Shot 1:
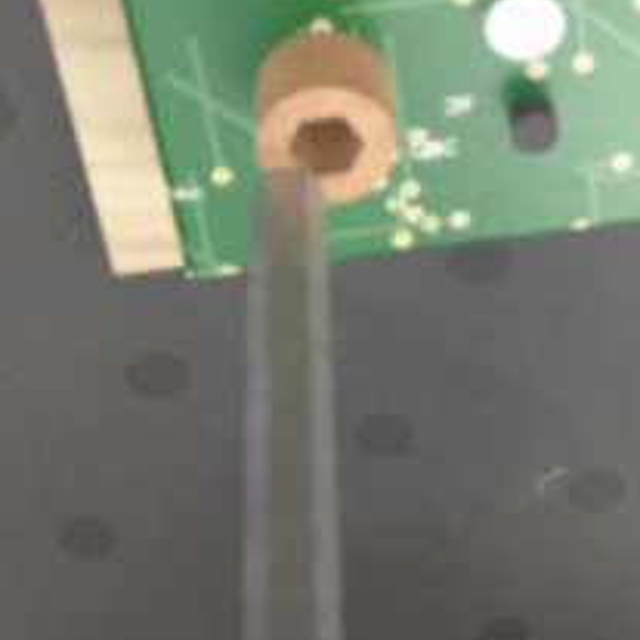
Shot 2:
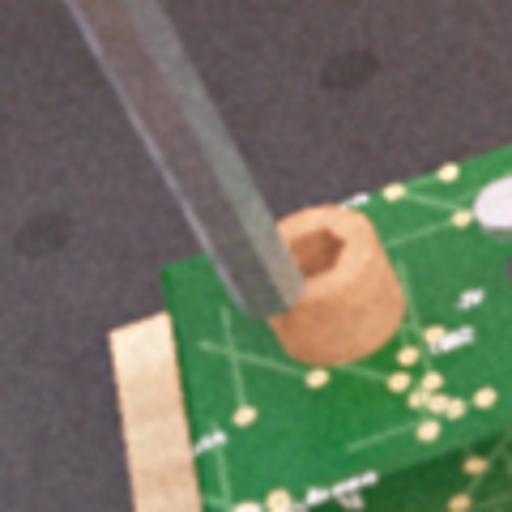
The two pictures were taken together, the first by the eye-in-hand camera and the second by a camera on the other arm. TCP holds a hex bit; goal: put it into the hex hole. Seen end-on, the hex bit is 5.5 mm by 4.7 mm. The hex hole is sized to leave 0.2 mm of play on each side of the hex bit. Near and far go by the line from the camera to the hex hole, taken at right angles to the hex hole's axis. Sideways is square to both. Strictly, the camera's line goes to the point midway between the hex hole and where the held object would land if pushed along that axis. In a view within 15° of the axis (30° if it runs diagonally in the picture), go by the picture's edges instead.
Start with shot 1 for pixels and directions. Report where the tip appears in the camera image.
x=287, y=192

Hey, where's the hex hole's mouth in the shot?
x=326, y=147

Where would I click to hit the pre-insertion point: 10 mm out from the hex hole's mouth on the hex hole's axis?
x=329, y=231

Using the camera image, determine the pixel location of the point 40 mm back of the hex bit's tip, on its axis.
x=292, y=600

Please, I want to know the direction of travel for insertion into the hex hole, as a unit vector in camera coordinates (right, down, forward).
[-0.06, -0.64, 0.76]

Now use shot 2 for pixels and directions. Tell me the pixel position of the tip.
x=273, y=297

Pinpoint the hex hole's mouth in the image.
x=310, y=254

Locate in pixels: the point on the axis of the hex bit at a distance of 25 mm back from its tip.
x=142, y=56

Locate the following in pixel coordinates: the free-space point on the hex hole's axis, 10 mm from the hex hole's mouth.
x=264, y=164

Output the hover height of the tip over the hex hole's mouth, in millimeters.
0.2 mm

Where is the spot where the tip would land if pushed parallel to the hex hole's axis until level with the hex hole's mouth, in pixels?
x=274, y=298

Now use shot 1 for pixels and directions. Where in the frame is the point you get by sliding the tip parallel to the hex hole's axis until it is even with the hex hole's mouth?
x=287, y=190

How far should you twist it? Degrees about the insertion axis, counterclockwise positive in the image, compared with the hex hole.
+8.0

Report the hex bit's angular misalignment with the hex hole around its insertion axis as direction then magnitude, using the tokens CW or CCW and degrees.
CW 8.0

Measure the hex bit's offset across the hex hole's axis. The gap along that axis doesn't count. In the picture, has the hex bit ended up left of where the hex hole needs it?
Yes

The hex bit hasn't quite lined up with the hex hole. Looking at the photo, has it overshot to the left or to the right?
It has overshot to the left.

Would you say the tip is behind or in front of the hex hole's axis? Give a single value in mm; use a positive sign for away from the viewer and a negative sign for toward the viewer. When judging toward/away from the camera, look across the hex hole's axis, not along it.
+3.8

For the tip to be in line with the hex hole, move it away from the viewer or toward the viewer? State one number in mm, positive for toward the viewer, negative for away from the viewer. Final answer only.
+3.8

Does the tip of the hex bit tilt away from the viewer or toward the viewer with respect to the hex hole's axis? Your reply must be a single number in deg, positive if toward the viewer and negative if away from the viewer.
-0.3

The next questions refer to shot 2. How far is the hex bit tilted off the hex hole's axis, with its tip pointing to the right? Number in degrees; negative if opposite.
+0.1
